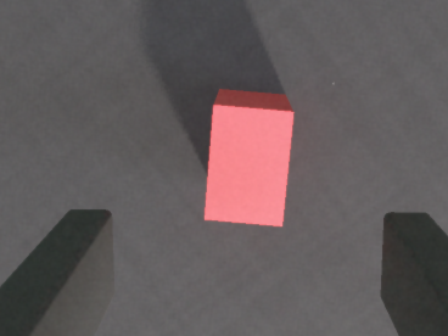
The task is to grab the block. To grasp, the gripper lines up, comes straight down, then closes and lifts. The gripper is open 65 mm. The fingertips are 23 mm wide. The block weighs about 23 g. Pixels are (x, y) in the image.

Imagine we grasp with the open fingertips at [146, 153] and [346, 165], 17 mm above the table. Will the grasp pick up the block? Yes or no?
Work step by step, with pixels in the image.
Way in: clear.
The fingers overlap it by 15 mm from their tips.
Width at the pads: 23 mm
Once gripped, the pads press on it head-on.
Weight: about 23 g
Center of mass: [248, 152], 2 mm horizontally from the middle of where it's gripped
The pads can hold that.
Answer: Yes
